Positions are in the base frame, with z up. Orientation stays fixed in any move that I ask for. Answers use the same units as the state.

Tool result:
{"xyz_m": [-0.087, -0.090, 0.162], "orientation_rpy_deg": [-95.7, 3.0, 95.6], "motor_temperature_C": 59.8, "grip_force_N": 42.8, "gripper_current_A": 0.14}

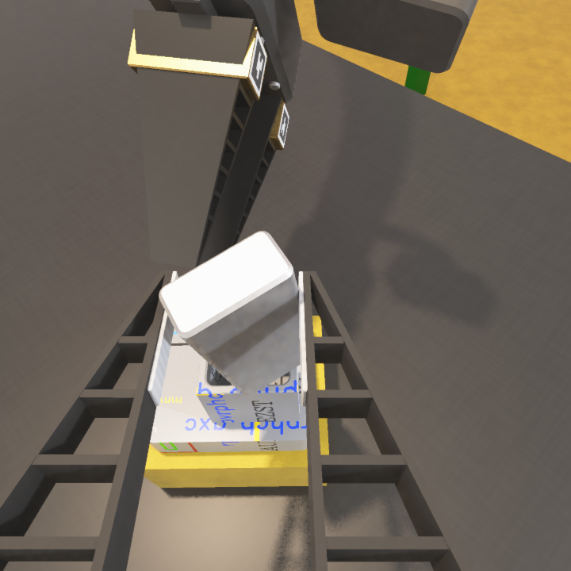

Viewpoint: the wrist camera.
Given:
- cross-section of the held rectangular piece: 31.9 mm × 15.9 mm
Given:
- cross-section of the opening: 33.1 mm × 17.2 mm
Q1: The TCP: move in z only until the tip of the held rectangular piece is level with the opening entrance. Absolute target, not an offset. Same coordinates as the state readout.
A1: [-0.087, -0.090, 0.156]

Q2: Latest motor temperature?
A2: 59.8 C

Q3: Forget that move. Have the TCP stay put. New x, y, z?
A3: [-0.087, -0.090, 0.162]
